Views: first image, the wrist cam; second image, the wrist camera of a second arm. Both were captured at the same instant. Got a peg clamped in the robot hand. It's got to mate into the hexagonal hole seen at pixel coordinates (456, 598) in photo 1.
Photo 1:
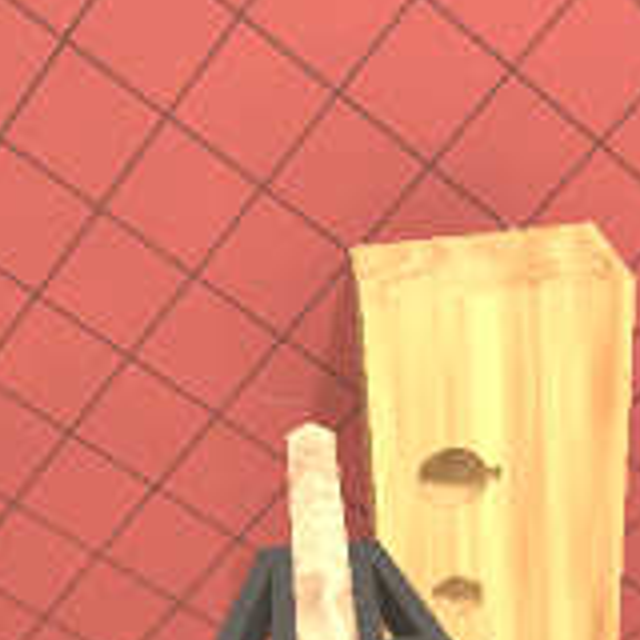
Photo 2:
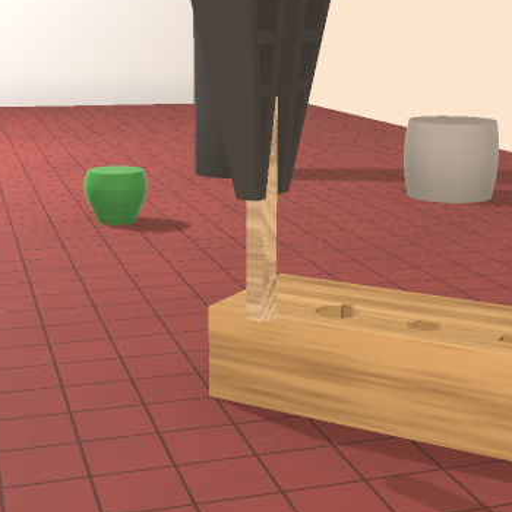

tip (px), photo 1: (310, 445)
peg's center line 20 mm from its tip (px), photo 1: (316, 513)
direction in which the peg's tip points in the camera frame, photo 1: [0.00, -0.49, 0.87]
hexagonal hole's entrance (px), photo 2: (424, 325)
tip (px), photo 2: (261, 317)
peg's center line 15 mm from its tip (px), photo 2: (261, 259)
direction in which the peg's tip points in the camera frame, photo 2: [-0.01, 0.97, 0.22]
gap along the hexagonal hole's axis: 2.9 mm
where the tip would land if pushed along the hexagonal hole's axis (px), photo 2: (261, 328)
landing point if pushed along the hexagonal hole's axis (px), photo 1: (310, 436)
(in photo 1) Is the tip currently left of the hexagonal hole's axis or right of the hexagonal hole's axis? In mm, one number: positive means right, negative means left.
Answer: -19.5
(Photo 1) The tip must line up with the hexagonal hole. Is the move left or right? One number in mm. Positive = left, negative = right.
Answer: -19.5
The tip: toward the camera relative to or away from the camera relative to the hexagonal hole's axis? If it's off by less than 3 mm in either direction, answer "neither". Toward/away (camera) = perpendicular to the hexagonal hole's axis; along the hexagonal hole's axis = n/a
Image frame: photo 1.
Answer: toward
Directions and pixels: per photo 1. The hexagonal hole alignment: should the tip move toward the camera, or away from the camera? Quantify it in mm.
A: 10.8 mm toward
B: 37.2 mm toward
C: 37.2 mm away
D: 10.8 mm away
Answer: C
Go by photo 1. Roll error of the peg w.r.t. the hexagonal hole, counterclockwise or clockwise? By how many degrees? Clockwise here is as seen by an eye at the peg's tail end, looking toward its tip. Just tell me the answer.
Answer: 1° clockwise
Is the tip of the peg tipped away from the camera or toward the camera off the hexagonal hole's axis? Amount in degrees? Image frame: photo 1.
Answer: 0°
